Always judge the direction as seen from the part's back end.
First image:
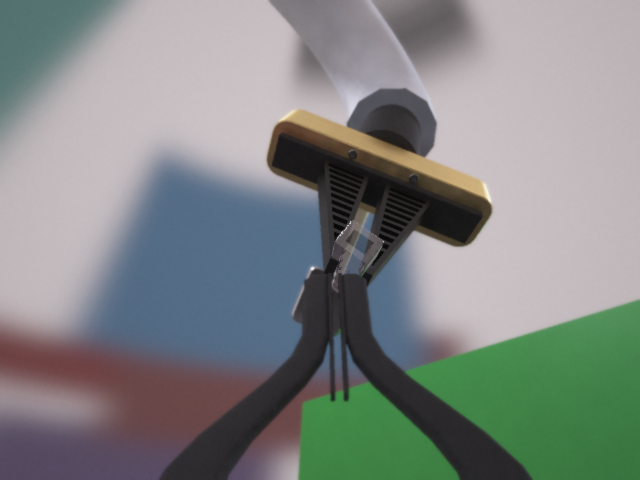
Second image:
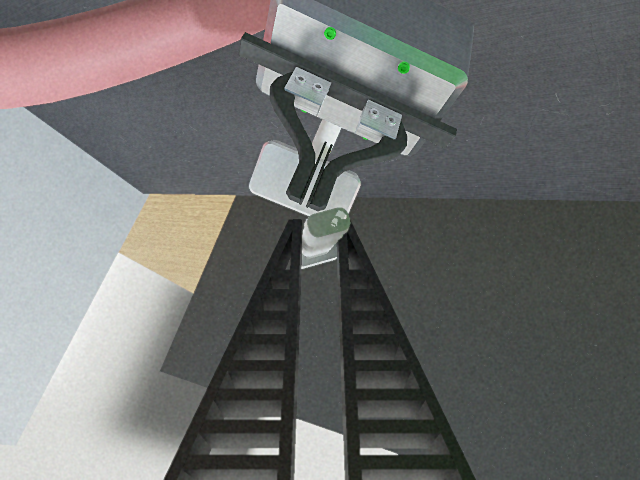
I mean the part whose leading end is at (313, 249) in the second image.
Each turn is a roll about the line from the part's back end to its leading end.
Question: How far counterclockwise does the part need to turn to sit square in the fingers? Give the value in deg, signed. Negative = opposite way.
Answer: -16
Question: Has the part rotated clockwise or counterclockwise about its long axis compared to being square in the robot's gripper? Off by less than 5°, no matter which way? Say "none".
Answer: counterclockwise
